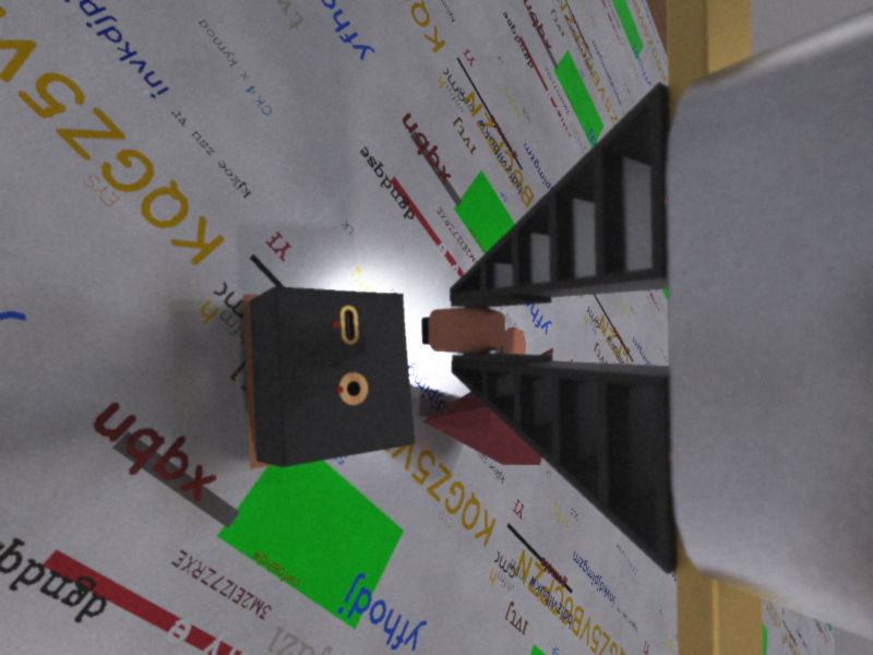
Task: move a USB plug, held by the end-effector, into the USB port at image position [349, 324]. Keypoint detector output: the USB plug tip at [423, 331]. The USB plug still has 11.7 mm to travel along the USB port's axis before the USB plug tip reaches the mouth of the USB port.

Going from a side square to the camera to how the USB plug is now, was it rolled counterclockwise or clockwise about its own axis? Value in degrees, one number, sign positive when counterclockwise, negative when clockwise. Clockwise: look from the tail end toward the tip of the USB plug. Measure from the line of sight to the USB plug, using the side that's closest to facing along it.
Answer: 0
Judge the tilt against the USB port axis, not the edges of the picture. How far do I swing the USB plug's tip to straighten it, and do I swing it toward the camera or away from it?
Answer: 3°, toward the camera
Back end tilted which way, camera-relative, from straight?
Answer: Toward the camera.
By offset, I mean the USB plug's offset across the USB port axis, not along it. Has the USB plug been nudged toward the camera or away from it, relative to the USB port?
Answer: Away from it
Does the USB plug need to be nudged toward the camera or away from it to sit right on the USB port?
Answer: Toward it
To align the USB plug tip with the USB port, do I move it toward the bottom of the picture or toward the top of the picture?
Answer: up
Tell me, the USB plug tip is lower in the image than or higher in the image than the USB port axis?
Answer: lower
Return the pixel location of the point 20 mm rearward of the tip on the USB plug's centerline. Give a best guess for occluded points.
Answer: [468, 330]
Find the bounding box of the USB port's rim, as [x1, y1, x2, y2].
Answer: [344, 309, 355, 340]
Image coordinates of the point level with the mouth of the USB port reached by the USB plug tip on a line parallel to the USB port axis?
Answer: [401, 336]
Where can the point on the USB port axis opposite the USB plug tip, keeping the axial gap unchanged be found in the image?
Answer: [370, 318]
